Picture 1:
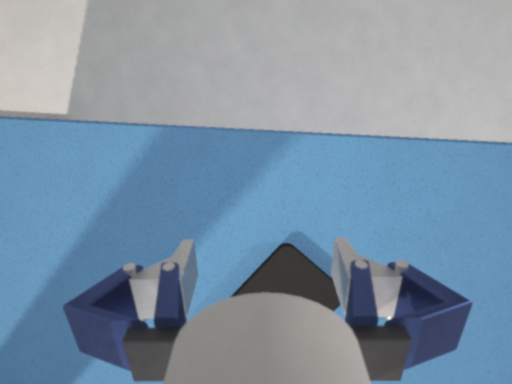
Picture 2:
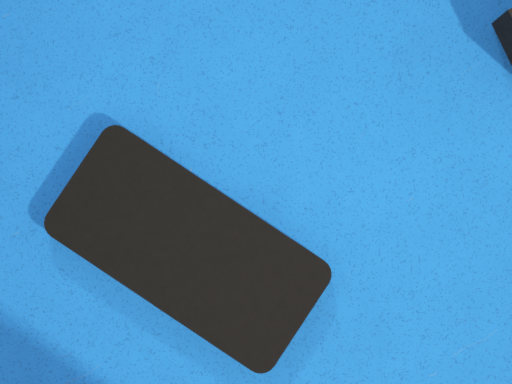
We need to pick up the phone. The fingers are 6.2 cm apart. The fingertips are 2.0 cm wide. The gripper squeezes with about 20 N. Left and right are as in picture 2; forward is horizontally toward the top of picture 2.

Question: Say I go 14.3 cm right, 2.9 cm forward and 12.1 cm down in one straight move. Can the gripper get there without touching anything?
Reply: Yes
